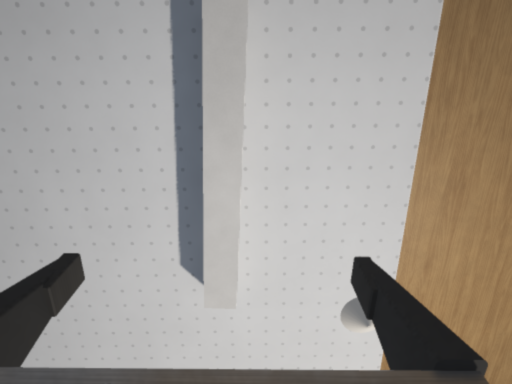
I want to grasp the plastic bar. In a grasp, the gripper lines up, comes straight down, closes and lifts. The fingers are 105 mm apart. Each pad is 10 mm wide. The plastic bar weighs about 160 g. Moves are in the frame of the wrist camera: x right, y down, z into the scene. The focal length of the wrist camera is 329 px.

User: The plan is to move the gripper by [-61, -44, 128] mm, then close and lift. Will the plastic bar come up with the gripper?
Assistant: No

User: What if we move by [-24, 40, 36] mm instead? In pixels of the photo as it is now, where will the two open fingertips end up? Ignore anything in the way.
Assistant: [74, 330] and [283, 332]

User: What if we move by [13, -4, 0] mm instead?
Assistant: [117, 256] and [385, 259]
